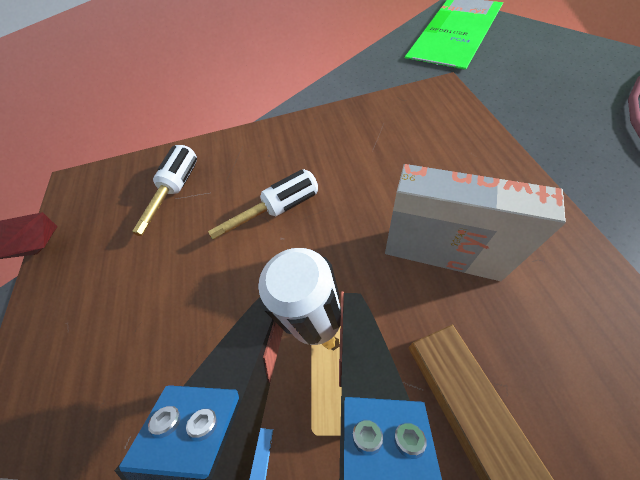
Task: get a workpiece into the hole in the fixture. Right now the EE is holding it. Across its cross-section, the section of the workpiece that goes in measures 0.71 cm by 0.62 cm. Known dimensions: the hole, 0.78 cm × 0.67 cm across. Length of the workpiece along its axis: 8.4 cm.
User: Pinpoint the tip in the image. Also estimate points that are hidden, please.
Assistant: (329, 342)
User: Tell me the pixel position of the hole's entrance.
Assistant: (332, 343)
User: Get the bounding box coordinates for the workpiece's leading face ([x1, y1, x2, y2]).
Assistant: [324, 337, 334, 348]
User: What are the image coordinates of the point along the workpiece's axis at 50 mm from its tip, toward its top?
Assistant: (313, 313)
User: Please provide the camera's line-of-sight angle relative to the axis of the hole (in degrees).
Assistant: 12°
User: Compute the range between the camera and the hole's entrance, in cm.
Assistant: 16.5 cm
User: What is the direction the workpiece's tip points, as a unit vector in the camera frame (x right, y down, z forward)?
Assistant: [0.15, 0.51, 0.85]
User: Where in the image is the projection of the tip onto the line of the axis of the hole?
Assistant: (332, 340)
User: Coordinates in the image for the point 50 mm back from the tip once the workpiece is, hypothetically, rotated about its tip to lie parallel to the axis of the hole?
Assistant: (319, 314)
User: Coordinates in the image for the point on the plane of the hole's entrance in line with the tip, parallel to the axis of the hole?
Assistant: (330, 345)
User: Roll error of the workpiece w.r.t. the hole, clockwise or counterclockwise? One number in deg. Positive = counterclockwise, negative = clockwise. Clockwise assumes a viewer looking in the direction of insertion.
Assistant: -4
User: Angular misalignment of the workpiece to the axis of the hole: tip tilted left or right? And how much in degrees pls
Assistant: Right, 3°
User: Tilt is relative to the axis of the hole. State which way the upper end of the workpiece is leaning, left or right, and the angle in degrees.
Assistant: Left, 3 degrees
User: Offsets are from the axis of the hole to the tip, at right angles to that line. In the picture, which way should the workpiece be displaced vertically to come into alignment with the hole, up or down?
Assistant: Up
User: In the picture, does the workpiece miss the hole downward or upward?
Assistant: It misses downward in the picture.
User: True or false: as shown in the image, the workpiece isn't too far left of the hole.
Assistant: False
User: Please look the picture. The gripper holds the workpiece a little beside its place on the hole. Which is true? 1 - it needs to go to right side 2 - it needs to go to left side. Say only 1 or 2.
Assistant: 1
